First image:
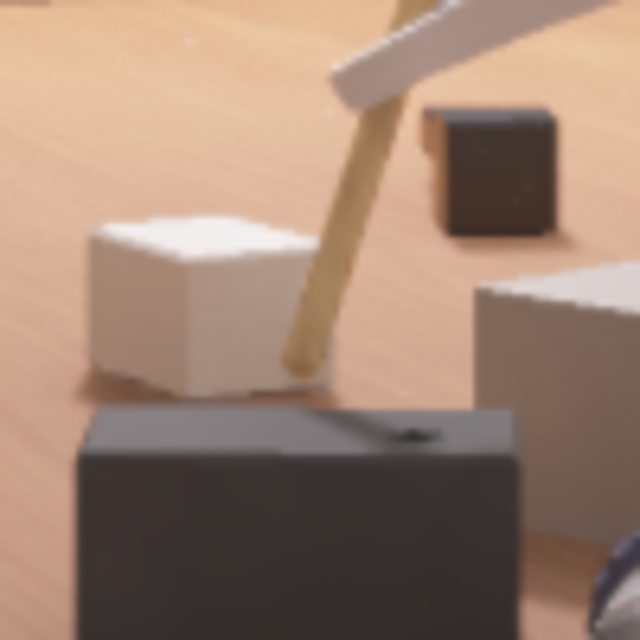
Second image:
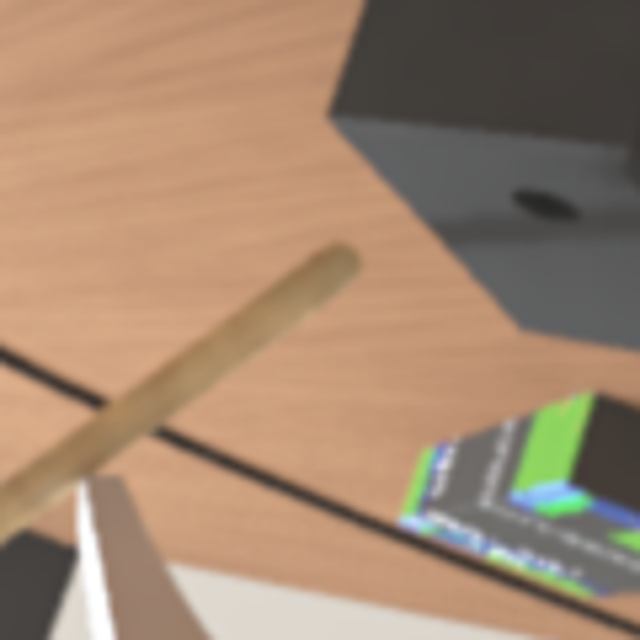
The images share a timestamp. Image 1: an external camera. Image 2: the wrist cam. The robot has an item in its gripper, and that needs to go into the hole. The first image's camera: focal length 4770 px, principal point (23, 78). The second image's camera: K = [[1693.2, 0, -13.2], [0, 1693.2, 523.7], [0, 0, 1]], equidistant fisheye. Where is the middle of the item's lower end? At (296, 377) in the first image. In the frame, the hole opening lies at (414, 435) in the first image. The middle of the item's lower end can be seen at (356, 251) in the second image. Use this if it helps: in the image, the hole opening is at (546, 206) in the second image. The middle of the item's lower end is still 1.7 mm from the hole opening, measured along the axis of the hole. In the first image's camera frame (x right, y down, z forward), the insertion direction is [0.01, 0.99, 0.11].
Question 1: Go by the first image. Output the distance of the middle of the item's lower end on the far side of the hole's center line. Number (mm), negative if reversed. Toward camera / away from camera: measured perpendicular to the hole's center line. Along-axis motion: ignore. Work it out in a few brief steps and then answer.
The first image: leading end at (296, 377), hole at (414, 435)
The second image: leading end at (356, 251), hole at (546, 206)
Let g be the gap along the axis, d the offset away from the first image's camera, and s the offset to the right in the first image
s ≈ -13.1 mm
In the first image it looks 6.4 mm out along the axis: 0.98 g + 0.19 d = 6.4
In the second image it looks -16.6 mm across the axis (right is positive): -0.89 d - 0.46 s = -16.6
Solving: g = 1.6 mm, d = 25.4 mm
=> 25.4

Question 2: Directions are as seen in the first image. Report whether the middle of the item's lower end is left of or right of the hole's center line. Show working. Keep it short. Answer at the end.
Leading end at (296, 377), hole at (414, 435)
Gap along the axis ≈ 1.7 mm
Pushed straight in, it lands at (296, 392)
Its miss has a component of 118.4 px left
Scale that way ≈ 9.06 px/mm
Offset = 118.4 / 9.06 = 13.1 mm
=> Left

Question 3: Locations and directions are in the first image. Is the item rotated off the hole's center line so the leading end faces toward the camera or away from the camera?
Toward

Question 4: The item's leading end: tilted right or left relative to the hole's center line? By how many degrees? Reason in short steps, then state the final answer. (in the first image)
Leading end at (296, 377)
30 mm back along its center line: (372, 144)
If it were straight, that would be at (295, 115)
The difference has a component of 75.7 px right
At about 8.78 px/mm, that's 75.7 / 8.78 = 8.6 mm
Its back end leans asin(8.6 / 30) = 17° that way, so its leading end points left
=> 17° left

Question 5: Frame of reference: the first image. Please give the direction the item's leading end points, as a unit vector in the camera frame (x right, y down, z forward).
[-0.31, 0.88, -0.37]

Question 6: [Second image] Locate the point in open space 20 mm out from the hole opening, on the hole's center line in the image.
(479, 424)

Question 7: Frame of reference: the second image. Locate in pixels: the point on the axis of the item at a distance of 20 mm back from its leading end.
(195, 370)

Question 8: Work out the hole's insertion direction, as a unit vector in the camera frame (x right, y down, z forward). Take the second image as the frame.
[0.34, -0.94, 0.08]

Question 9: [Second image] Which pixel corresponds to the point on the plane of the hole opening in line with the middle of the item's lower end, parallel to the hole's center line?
(362, 236)

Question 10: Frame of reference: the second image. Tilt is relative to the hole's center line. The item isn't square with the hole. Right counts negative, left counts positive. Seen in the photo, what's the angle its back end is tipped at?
34°

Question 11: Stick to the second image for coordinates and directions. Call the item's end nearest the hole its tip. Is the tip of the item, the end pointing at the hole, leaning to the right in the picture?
Yes

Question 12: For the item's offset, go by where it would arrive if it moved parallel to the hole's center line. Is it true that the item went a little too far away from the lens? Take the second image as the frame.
Yes

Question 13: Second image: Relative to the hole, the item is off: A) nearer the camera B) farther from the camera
B

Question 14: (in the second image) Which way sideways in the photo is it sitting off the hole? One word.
left

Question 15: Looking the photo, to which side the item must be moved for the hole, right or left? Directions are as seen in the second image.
Right
